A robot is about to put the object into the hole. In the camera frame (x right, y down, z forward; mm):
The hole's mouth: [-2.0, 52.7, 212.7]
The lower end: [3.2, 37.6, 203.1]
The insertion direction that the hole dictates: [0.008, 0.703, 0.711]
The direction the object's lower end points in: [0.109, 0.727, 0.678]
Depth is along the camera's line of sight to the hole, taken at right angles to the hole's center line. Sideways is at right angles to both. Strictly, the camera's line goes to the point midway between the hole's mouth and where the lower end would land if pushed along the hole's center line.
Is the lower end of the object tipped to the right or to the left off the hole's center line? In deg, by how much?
Right, 6°
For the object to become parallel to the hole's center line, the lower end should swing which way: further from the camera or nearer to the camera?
Further
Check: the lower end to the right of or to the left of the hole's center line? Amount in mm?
Right, 5.3 mm
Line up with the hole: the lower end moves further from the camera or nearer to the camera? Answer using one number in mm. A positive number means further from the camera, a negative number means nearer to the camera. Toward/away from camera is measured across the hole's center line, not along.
-3.9
